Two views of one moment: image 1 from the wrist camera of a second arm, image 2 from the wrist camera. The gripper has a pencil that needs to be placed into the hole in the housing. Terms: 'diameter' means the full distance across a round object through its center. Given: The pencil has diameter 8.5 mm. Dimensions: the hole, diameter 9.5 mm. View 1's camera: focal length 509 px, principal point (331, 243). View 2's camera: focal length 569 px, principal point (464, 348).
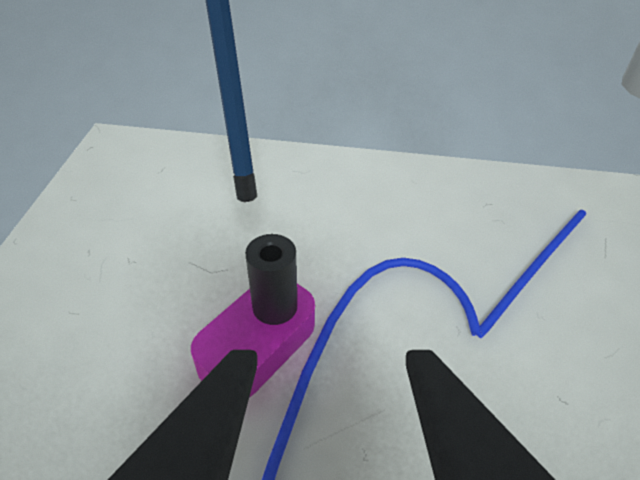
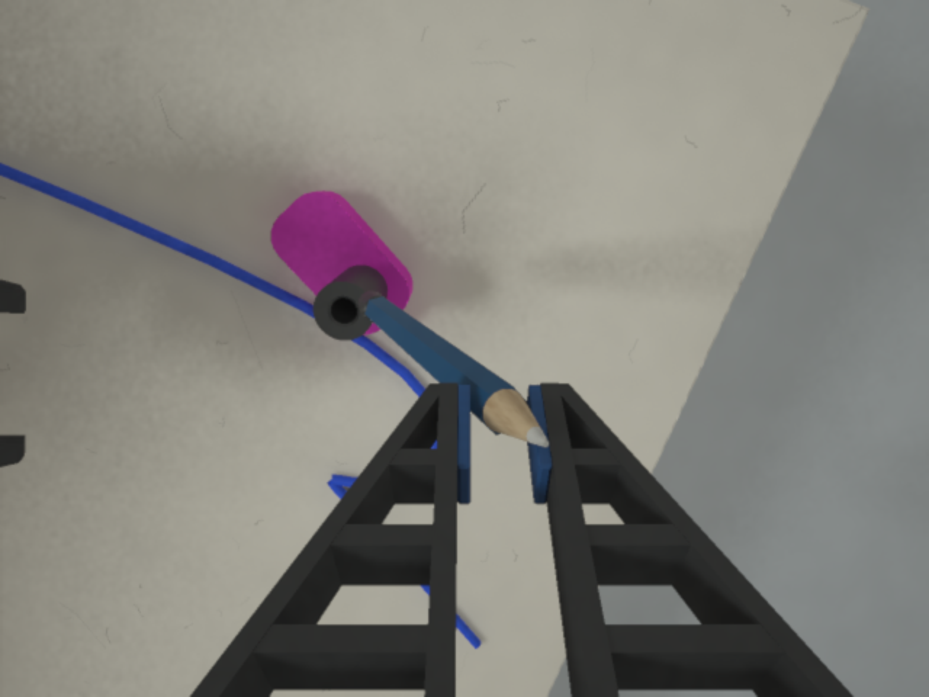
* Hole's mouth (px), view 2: (343, 311)
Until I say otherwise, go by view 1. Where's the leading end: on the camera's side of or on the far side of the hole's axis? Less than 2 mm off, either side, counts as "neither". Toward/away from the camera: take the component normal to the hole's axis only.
Far side
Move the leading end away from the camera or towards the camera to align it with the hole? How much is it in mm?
Towards, 12.7 mm
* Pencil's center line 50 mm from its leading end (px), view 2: (415, 339)
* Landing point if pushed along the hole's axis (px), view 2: (379, 291)
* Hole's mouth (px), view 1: (270, 251)
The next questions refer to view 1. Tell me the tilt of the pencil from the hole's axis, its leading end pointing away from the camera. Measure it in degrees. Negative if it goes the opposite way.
-21
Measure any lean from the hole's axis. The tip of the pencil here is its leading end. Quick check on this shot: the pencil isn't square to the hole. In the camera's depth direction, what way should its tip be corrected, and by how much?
Away from the camera, 21°
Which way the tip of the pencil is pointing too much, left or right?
It points too much to the right.
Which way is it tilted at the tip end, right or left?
right
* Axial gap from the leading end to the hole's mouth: 19.2 mm
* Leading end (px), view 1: (247, 199)
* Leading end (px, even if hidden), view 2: (370, 303)
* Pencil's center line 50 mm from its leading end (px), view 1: (228, 71)
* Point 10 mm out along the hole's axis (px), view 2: (337, 318)
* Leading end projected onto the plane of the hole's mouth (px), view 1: (251, 232)
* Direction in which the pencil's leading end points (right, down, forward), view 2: [-0.36, -0.24, 0.90]
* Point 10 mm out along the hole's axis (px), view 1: (269, 235)
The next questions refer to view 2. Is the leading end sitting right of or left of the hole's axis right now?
Right
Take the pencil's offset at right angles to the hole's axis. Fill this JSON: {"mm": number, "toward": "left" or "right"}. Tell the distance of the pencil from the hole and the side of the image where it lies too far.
{"mm": 12.9, "toward": "right"}
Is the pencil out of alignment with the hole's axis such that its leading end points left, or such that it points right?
Left
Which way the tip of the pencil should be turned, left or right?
It should be turned to the right.
